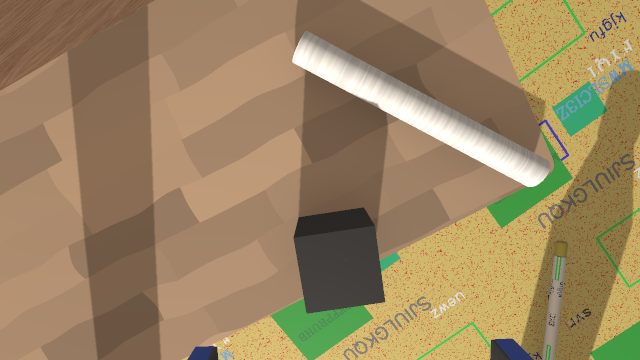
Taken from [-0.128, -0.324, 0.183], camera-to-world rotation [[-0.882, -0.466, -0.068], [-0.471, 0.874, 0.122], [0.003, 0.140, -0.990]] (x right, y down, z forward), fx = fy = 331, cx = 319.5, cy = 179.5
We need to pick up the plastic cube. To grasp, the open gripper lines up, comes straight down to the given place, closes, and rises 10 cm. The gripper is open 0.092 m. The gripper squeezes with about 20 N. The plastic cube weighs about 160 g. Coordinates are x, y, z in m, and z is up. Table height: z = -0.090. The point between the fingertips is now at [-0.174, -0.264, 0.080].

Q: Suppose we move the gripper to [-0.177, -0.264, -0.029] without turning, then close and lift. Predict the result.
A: The fingers miss it, and close on air.
